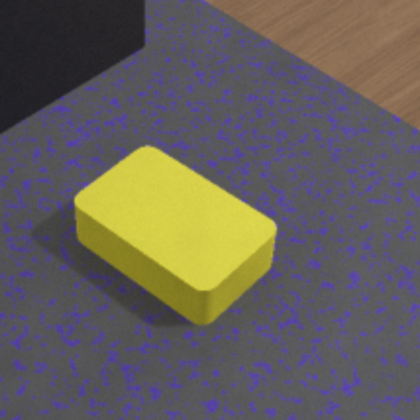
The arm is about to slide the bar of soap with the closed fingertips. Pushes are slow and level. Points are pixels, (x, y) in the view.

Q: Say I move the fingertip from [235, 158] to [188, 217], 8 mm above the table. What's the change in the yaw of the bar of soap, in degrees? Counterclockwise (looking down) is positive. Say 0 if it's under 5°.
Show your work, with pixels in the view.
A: In the view, it goes mostly down.
The center of mass is at [173, 231]. Projected to the push's height, it's at [173, 239].
The push's line passes through the center of mass.
Pushing down, through the center of mass, slides it with almost no turn.
Answer: 0
